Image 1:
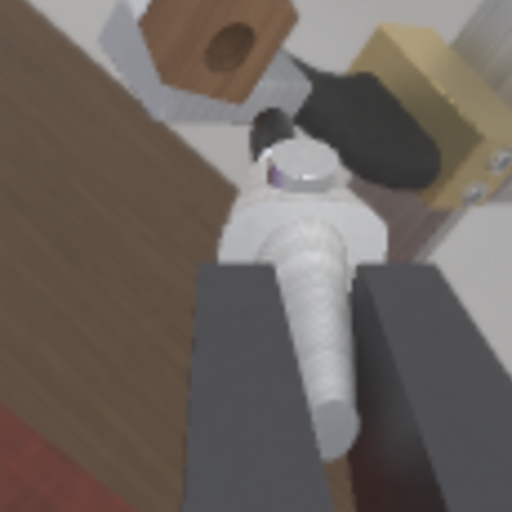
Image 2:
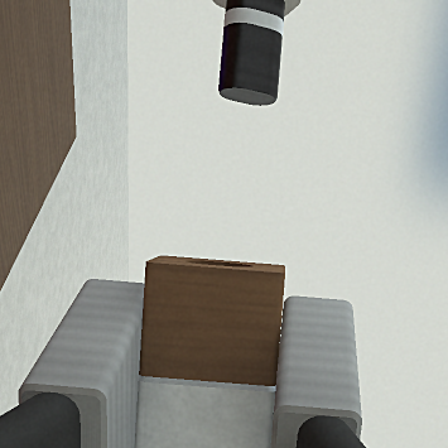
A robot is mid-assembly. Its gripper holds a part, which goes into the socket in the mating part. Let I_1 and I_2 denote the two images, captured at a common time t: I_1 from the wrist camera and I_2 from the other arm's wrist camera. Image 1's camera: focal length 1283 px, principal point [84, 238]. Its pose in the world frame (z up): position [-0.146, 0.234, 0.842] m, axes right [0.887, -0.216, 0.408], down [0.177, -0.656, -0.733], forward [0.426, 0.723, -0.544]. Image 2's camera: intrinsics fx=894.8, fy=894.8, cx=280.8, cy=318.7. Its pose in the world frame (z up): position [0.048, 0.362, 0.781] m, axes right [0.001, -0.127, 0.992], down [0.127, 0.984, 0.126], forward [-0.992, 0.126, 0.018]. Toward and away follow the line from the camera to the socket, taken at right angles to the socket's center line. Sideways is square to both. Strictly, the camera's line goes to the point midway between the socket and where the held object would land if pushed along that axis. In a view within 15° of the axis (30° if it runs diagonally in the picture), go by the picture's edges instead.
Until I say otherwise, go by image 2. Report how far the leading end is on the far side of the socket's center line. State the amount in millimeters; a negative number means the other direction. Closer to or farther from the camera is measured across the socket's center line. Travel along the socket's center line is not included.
1.6

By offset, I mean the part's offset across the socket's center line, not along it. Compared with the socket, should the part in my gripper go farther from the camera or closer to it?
It should go closer to the camera.

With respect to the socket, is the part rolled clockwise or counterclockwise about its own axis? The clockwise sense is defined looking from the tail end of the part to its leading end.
Counterclockwise

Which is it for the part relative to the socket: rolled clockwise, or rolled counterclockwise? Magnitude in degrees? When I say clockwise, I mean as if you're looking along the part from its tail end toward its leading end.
Counterclockwise, 23.4°

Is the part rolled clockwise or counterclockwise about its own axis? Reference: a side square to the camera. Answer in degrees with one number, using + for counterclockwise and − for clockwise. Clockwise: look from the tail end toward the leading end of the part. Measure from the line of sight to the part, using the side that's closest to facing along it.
20.5

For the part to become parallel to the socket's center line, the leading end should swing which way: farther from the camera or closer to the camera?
Farther
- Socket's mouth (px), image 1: [229, 48]
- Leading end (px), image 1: [270, 131]
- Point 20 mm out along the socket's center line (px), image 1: [274, 145]
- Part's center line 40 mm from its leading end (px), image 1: [316, 368]
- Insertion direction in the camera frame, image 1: [-0.20, -0.69, 0.70]
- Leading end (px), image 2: [247, 97]
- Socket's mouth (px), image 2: [219, 263]
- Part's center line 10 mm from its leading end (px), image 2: [254, 17]
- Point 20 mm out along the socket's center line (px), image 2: [231, 95]
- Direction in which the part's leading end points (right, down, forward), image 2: [-0.08, 0.99, -0.09]
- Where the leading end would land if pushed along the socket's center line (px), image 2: [235, 264]
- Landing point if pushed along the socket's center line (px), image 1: [225, 34]
